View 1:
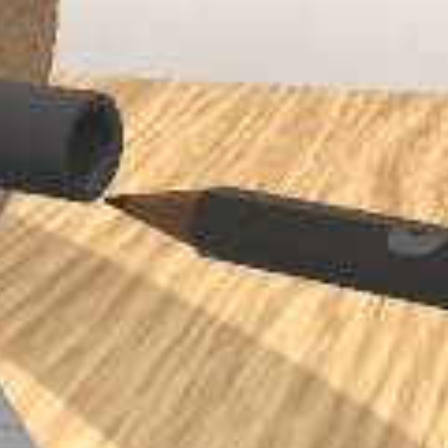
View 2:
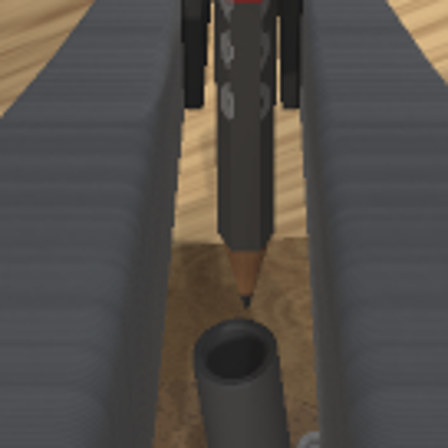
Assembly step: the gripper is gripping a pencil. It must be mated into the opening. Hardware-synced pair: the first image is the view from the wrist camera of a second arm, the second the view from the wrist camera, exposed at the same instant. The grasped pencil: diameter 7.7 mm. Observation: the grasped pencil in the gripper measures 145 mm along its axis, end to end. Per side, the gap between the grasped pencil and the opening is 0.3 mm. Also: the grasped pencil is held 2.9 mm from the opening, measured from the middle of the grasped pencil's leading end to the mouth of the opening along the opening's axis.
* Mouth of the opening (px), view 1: x=95, y=147
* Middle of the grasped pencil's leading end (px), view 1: x=106, y=199
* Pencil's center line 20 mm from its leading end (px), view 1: x=267, y=231
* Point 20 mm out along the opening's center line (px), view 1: x=264, y=172
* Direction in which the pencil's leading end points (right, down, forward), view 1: [-0.69, -0.18, 0.70]
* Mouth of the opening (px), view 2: x=234, y=350
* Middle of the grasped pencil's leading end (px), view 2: x=246, y=306
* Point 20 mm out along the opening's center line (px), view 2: x=217, y=239
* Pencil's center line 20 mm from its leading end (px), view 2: x=246, y=195
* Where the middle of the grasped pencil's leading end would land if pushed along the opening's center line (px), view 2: x=248, y=321
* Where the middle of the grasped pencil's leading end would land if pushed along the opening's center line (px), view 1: x=83, y=195

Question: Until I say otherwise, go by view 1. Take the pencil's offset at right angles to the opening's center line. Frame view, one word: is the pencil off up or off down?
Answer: down

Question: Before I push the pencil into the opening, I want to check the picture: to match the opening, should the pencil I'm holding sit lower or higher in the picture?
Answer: higher

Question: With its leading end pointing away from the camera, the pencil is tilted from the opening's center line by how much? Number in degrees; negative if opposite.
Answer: 6

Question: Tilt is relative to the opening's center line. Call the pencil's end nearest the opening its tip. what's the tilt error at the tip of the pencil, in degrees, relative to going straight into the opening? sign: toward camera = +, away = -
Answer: -6°

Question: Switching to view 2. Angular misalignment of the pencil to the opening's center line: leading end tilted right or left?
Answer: Left

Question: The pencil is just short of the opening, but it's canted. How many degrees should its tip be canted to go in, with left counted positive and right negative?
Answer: -6°
